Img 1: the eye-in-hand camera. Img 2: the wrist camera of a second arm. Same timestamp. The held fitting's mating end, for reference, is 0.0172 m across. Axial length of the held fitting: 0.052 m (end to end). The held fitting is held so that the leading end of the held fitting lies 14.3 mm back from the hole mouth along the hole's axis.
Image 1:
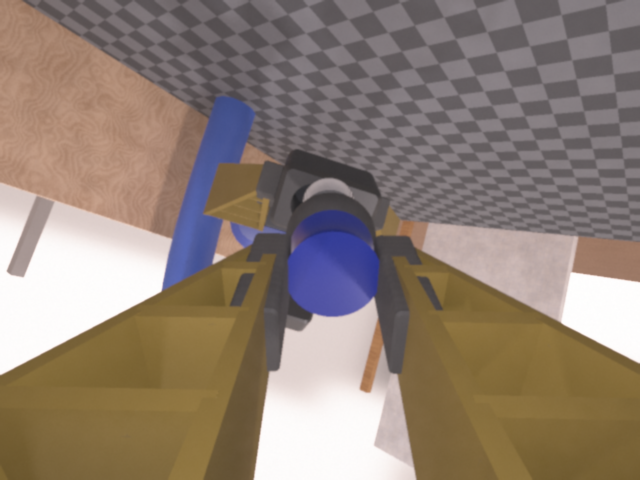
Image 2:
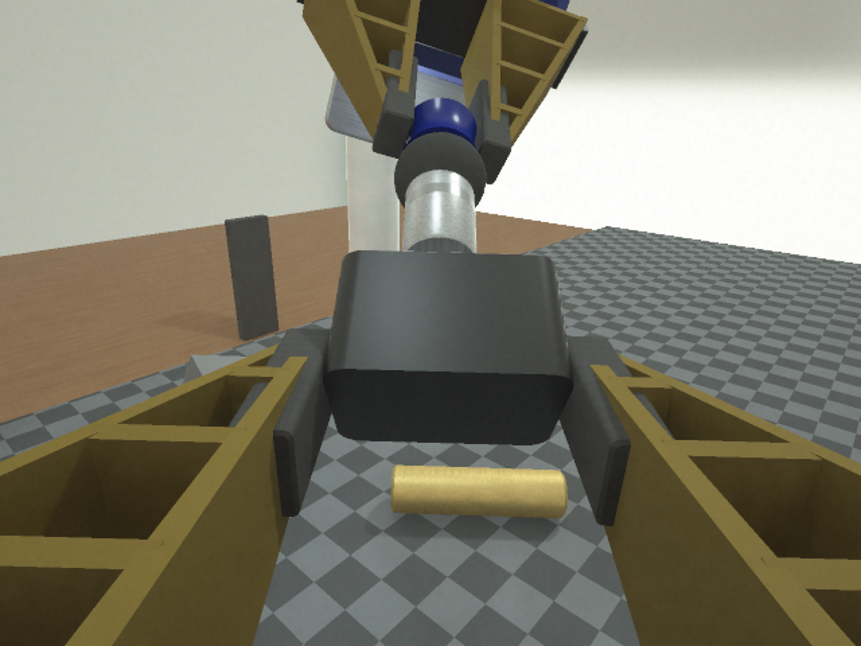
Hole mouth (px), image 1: [313, 206]
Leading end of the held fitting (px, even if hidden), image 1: [328, 202]
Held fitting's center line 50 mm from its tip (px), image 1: [332, 271]
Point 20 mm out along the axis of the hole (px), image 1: [312, 227]
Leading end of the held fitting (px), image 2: [439, 264]
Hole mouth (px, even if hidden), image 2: [424, 291]
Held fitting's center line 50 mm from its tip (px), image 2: [440, 136]
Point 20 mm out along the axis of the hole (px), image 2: [426, 220]
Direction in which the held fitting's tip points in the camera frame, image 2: [-0.02, 0.79, -0.62]
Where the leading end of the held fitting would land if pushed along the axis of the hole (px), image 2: [438, 315]
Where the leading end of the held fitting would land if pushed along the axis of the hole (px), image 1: [328, 189]
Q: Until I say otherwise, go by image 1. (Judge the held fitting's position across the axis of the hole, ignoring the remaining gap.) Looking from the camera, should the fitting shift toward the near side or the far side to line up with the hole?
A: Far side
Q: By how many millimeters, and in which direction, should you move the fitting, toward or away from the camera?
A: 6.5 mm away from the camera
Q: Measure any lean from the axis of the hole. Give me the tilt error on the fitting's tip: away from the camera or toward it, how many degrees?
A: Away from the camera, 1.9°
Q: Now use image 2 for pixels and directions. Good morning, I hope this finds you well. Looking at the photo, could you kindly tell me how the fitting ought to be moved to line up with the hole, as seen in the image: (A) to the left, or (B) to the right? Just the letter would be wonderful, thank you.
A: A
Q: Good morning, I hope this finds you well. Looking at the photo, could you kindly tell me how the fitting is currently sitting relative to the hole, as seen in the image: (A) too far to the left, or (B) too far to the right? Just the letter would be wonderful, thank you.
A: B
